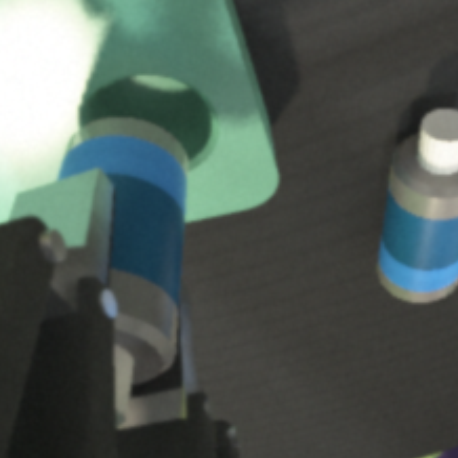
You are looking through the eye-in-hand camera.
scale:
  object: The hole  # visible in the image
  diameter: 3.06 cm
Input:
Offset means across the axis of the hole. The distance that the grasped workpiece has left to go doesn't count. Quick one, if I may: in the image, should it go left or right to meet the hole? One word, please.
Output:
right
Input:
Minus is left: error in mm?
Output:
-5 mm
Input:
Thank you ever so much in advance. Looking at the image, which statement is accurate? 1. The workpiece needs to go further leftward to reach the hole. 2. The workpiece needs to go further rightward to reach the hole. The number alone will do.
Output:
2
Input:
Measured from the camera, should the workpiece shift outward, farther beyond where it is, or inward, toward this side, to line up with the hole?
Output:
Inward
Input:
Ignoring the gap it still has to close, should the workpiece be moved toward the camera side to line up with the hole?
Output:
Yes
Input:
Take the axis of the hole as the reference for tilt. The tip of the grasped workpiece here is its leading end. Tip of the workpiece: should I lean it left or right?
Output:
Left.
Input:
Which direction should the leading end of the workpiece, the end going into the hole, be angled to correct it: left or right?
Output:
left
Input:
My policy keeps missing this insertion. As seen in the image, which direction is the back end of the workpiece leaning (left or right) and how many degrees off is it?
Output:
Left, 3 degrees
